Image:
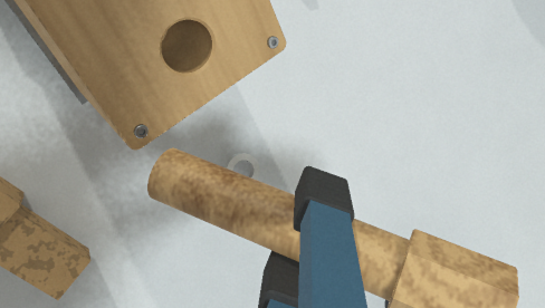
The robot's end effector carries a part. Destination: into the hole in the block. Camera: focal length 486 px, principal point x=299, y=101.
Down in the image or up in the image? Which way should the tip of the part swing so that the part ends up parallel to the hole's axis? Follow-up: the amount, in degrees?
11° down

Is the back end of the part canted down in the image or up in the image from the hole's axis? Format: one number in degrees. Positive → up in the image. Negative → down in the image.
-11

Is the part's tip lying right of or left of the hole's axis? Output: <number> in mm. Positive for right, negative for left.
-15.4

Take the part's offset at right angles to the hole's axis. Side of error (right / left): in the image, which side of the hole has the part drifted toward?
Left

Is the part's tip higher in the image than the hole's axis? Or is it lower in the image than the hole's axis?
lower

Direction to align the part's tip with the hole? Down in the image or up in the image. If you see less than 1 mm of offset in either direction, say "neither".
up
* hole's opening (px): x=188, y=47
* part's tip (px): x=164, y=173
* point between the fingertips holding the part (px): x=304, y=227
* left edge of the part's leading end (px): x=147, y=188
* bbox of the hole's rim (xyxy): [162, 20, 213, 73]
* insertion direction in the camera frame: [-0.58, -0.28, 0.76]
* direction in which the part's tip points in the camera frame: [-0.91, -0.30, 0.28]
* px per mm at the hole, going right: 3.1
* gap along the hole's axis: 11.2 mm
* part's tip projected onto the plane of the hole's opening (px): x=151, y=159
